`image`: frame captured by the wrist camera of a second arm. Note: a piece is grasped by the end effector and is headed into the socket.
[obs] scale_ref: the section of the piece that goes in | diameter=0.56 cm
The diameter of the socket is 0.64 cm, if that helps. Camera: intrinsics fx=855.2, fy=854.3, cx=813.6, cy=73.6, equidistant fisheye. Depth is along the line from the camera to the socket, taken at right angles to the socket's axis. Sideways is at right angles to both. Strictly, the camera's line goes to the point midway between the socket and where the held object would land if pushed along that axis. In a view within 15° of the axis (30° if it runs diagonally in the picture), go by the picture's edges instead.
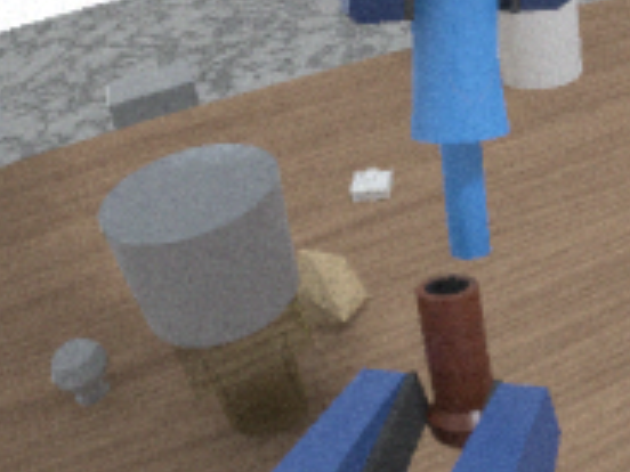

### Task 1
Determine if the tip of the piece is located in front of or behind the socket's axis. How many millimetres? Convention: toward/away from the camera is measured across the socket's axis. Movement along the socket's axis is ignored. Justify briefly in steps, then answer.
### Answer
Tip at (470, 253), socket at (446, 286)
Gap along the axis ≈ 4.2 mm
Pushed straight in, it lands at (474, 282)
Its miss has a component of 1.5 px away from the viewer
Scale that way ≈ 2.74 px/mm
Offset = 1.5 / 2.74 = 0.5 mm
Answer: 0.5 mm behind

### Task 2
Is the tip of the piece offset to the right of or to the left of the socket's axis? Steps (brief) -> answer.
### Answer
Tip at (470, 253), socket at (446, 286)
Gap along the axis ≈ 4.2 mm
Pushed straight in, it lands at (474, 282)
Its miss has a component of 28.0 px to the right
Scale that way ≈ 7.18 px/mm
Offset = 28.0 / 7.18 = 3.9 mm
Answer: right

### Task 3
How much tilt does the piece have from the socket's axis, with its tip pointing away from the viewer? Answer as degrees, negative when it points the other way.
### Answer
-2

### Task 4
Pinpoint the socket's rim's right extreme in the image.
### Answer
(469, 284)

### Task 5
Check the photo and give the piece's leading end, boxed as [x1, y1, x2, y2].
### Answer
[450, 247, 491, 259]

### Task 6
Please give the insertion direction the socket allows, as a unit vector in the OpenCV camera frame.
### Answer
[0.00, 0.99, 0.16]

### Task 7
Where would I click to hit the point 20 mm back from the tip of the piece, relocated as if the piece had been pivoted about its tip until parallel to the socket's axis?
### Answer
(456, 107)
